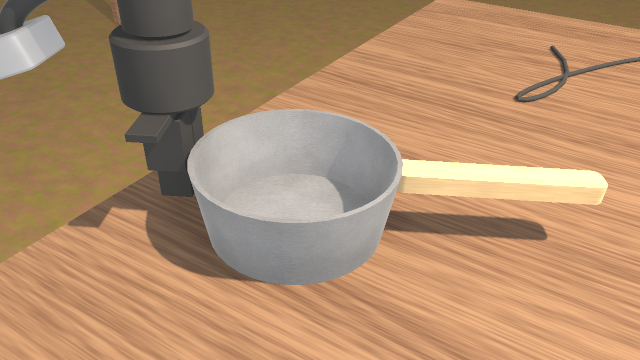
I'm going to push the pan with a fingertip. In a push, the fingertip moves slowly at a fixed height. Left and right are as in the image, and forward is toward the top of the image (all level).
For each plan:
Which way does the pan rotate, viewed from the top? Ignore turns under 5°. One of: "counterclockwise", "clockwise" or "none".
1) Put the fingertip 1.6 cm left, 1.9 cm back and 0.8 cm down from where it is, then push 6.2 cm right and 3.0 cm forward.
clockwise
